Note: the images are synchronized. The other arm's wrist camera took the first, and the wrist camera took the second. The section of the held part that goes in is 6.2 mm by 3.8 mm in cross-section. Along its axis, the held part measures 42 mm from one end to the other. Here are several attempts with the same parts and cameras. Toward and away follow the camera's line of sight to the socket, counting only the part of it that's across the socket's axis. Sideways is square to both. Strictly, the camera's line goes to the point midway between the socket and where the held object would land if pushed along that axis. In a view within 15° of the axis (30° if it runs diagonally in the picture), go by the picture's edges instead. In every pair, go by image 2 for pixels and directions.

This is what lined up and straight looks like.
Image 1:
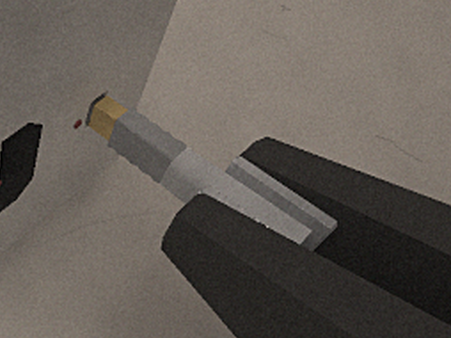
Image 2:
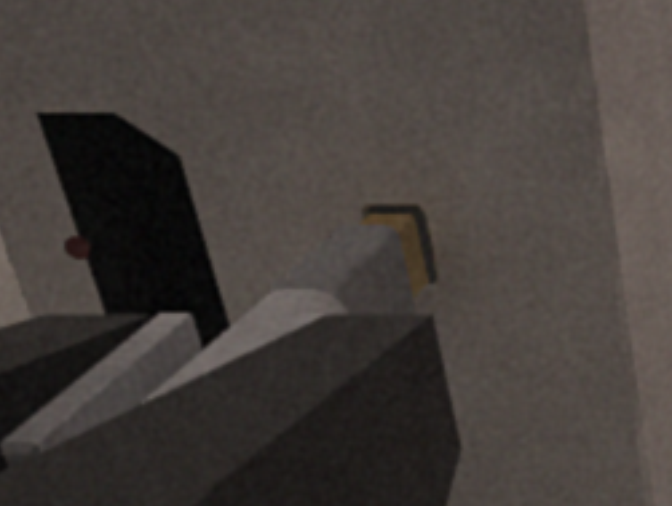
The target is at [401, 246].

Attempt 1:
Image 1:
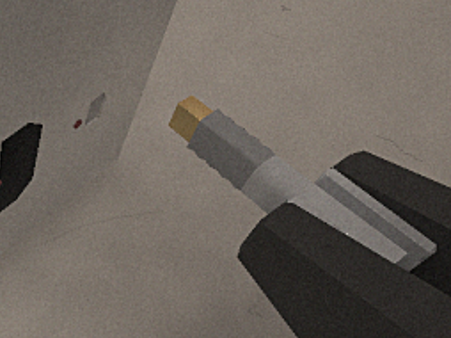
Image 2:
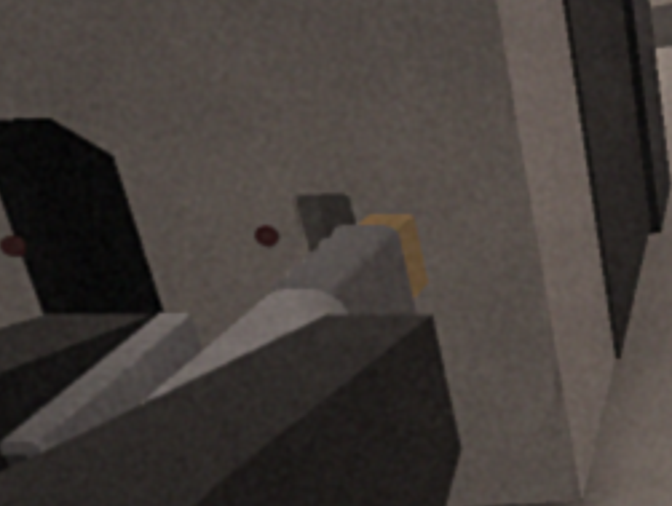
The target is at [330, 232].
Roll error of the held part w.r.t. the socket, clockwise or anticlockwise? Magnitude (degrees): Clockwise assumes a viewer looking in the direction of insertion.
0°
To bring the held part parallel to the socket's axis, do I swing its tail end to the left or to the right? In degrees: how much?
Right, 7°
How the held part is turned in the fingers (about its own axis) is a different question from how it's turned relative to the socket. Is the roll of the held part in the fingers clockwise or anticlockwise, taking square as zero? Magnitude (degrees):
0°
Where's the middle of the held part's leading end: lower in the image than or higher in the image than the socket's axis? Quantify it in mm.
Higher, 2.6 mm
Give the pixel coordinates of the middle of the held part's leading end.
[399, 248]

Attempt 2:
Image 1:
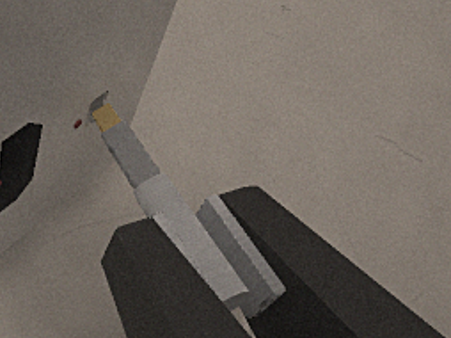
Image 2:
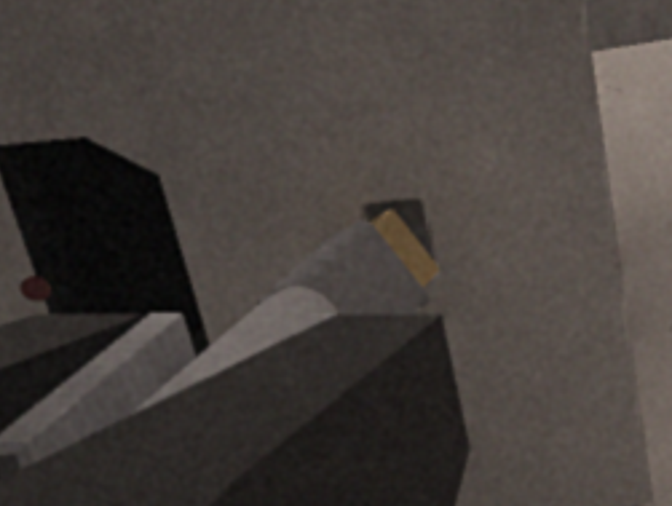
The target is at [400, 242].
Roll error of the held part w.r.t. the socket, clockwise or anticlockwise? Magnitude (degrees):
Anticlockwise, 28°
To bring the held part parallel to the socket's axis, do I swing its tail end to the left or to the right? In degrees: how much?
Right, 22°
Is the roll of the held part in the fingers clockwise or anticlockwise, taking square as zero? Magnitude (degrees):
Anticlockwise, 28°
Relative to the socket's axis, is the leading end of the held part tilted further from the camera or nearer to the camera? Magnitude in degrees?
Nearer, 3°
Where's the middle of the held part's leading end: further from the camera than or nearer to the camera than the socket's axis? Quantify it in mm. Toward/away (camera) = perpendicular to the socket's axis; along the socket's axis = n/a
Nearer, 0.1 mm
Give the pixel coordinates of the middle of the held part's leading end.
[399, 248]
